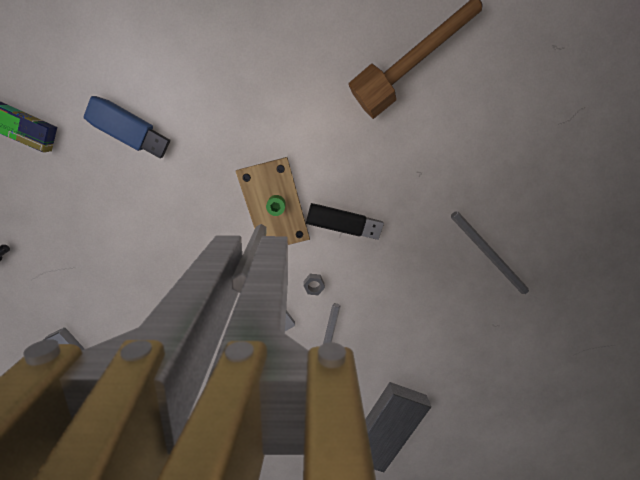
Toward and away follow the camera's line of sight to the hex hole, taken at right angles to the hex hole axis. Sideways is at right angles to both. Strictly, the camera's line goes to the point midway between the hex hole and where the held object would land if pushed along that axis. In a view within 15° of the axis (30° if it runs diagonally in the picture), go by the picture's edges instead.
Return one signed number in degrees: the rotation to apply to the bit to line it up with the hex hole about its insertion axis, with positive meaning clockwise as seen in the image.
-16
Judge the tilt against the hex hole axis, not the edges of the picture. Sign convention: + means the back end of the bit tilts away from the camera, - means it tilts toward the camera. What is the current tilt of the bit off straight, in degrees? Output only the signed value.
-10
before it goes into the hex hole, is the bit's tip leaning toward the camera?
no
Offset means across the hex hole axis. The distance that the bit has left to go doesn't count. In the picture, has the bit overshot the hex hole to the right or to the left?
It has overshot to the left.
